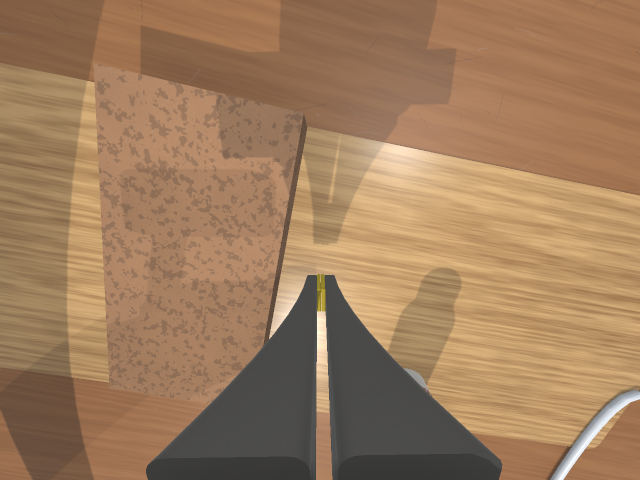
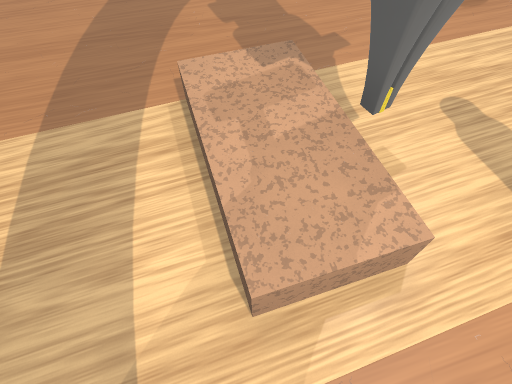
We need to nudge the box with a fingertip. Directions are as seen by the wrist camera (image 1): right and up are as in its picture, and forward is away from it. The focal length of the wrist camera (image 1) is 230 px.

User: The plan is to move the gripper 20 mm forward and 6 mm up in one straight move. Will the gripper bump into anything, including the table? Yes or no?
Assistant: No

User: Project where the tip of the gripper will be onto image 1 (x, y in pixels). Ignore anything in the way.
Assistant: (320, 270)

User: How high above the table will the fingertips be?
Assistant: 7 mm

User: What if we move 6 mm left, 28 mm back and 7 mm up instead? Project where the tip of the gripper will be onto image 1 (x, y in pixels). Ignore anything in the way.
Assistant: (308, 280)
